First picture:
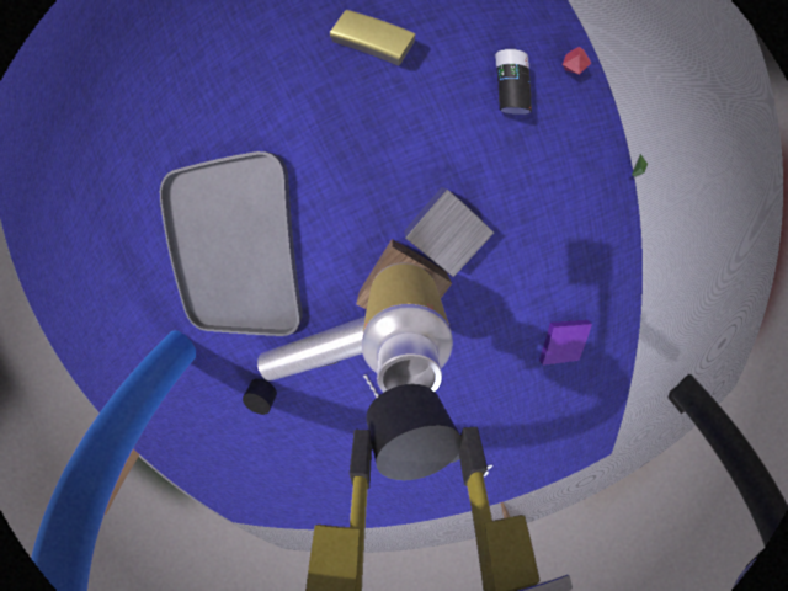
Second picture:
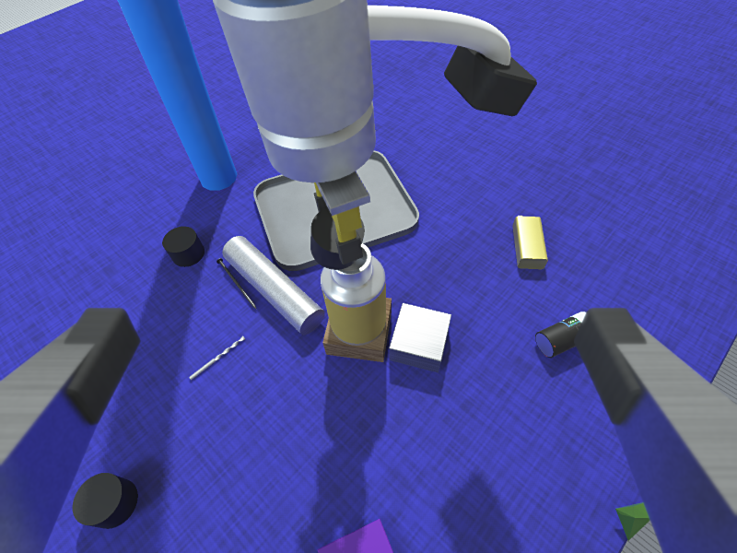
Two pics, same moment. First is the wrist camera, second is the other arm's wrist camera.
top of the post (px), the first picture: (409, 380)
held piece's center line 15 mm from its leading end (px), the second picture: (336, 237)
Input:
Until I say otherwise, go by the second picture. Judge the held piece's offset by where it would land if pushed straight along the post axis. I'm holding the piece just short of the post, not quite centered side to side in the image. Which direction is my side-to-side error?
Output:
Leftward.
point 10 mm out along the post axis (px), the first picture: (410, 394)
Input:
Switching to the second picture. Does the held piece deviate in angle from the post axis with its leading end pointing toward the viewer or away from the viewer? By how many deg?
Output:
away, 11.2 deg
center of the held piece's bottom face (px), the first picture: (404, 413)
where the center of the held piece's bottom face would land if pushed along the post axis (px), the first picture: (403, 393)
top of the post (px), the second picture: (350, 257)
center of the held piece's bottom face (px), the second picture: (335, 247)
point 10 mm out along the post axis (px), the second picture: (349, 248)
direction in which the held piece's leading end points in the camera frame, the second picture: [-0.13, 0.41, 0.90]
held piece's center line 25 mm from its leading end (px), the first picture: (419, 452)
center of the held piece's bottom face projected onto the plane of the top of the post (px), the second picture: (337, 258)
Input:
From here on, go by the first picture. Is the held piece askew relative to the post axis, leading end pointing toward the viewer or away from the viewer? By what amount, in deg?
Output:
away, 4.8 deg
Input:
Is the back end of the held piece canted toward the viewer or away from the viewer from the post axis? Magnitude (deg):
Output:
toward, 4.8 deg
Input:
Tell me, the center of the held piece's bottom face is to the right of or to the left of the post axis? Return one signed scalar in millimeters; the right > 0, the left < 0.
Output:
-3
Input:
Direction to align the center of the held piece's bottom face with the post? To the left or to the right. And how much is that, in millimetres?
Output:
right, 3 mm
